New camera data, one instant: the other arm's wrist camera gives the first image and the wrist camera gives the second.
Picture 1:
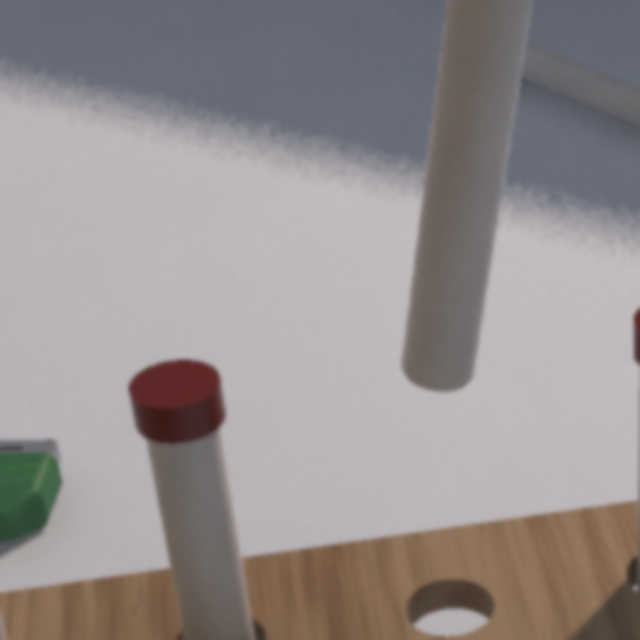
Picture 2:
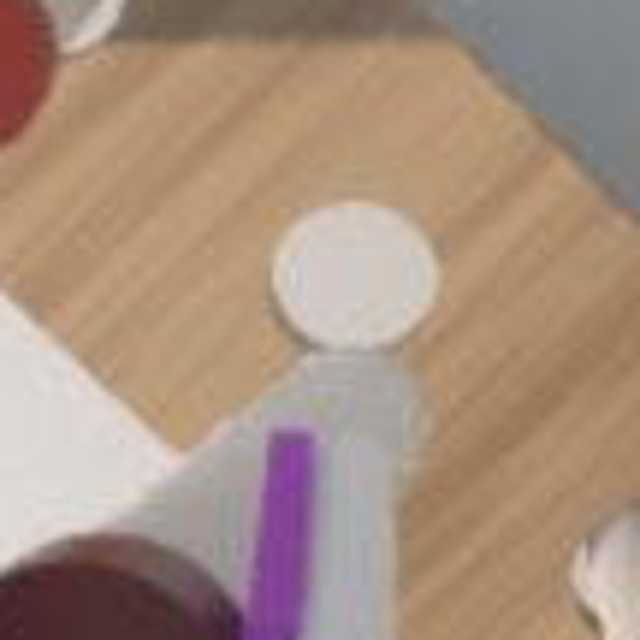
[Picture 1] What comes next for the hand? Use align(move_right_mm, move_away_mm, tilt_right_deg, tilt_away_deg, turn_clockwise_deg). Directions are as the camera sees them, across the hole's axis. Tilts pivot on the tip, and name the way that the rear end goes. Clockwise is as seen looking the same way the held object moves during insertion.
align(-0.5, 0.7, -10, 0, 0)
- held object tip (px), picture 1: (436, 374)
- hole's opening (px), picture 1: (449, 606)
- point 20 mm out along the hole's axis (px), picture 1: (443, 512)
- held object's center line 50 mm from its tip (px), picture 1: (481, 62)
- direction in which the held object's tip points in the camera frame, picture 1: [-0.16, 0.81, 0.57]
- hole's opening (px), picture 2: (354, 286)
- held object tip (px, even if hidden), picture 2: (352, 420)
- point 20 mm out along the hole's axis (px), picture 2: (352, 341)
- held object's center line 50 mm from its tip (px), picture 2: (240, 543)
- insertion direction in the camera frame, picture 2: [0.01, -0.23, 0.97]
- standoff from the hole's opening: 46.7 mm
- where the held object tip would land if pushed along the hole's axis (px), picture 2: (357, 276)
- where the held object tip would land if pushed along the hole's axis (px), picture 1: (453, 609)

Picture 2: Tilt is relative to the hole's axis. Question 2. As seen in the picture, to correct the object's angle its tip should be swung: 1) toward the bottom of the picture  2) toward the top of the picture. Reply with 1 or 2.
2

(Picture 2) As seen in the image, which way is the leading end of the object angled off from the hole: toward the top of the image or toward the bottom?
bottom
